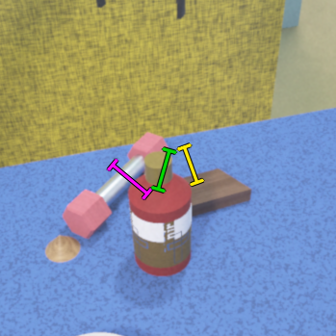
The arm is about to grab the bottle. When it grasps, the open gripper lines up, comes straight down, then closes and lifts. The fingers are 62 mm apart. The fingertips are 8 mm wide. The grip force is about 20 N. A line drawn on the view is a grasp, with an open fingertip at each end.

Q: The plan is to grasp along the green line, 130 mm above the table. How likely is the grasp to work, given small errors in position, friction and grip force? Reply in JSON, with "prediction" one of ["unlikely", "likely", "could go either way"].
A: {"prediction": "likely"}
